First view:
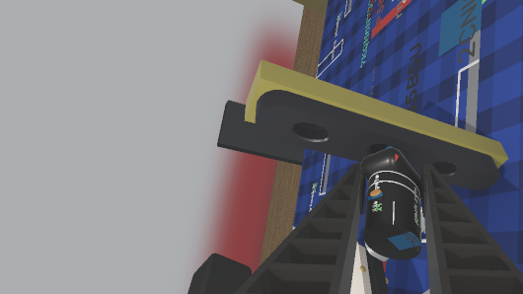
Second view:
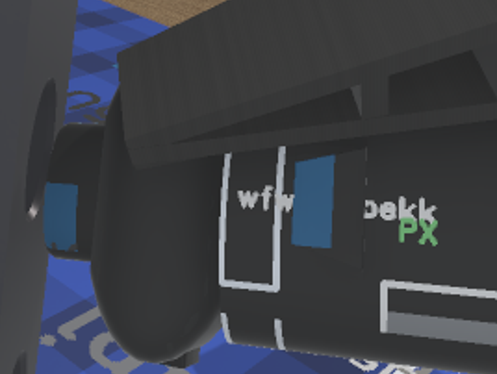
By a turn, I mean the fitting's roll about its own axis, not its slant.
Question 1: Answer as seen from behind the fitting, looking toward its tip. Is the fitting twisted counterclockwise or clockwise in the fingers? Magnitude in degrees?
31° counterclockwise
